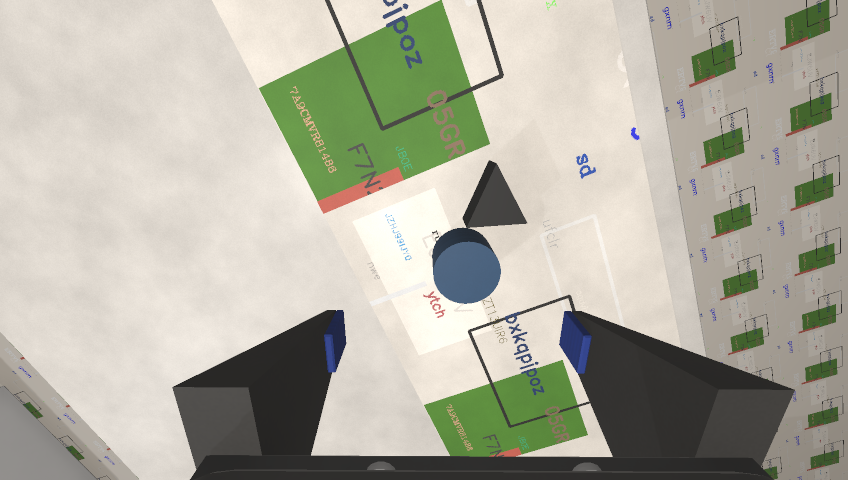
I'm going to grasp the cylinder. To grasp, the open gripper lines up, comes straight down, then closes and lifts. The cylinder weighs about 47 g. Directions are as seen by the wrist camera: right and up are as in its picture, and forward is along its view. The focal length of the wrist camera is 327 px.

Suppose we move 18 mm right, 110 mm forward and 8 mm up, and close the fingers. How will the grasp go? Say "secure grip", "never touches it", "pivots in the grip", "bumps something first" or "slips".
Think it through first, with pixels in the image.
Open fingertips: (411, 271) and (520, 271)
Their height above the table: 28 mm
Way in: clear.
The fingers overlap it by 5 mm from their tips.
Width at the pads: 44 mm
Once gripped, the pads press on it head-on.
Weight: about 47 g
Center of mass: (464, 264), 1 mm horizontally from the middle of where it's gripped
The pads can hold that.
Answer: secure grip

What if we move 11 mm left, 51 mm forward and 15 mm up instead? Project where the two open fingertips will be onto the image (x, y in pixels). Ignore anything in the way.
(348, 269) and (496, 270)

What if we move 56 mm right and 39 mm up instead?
(507, 212) and (723, 213)

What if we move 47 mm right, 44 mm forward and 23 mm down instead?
(465, 349) and (620, 350)

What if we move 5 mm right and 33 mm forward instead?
(373, 307) and (540, 307)
